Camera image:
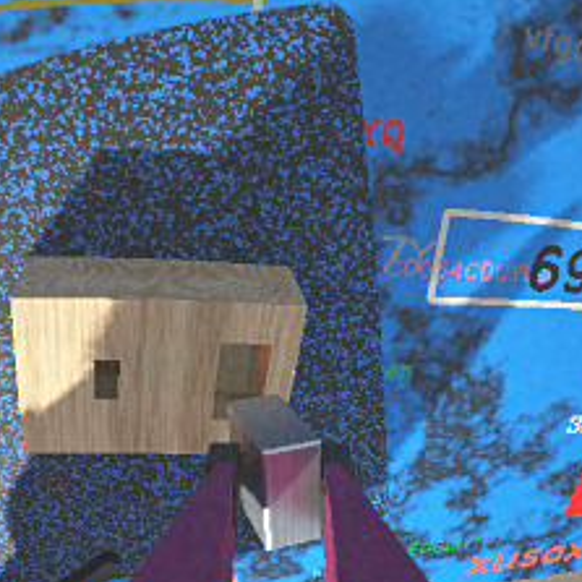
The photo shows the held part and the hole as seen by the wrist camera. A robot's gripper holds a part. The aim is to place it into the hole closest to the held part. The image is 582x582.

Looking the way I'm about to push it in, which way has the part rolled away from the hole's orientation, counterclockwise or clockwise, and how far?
Counterclockwise, 8°.
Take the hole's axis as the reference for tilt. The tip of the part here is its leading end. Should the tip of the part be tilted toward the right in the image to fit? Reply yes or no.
yes
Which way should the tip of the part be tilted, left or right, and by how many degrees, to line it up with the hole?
Right, 11 degrees
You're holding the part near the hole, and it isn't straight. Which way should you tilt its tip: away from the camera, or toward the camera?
toward
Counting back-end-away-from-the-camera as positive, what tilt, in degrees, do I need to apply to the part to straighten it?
12 degrees
